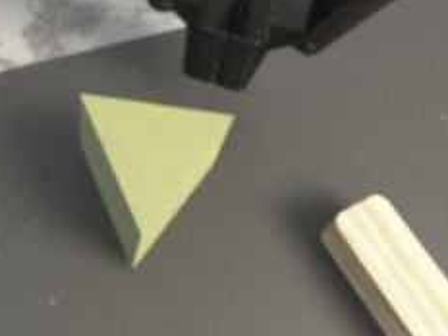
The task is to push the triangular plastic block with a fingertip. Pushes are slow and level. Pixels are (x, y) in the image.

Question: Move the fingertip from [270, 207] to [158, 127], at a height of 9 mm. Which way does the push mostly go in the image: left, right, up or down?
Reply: left

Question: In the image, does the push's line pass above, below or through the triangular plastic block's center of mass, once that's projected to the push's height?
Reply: Above it

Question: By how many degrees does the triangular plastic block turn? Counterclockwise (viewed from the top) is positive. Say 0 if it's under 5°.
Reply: 71
